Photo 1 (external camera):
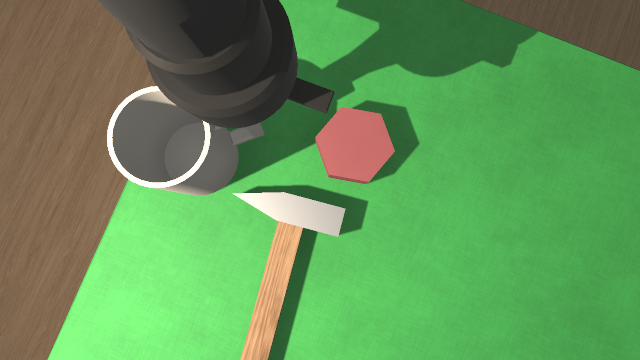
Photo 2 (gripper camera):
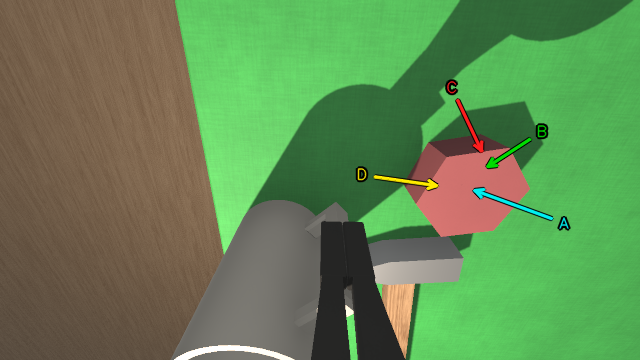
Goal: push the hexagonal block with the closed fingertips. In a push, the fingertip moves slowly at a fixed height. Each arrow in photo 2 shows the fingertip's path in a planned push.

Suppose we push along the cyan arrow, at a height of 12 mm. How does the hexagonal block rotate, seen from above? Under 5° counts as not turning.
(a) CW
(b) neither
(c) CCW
b
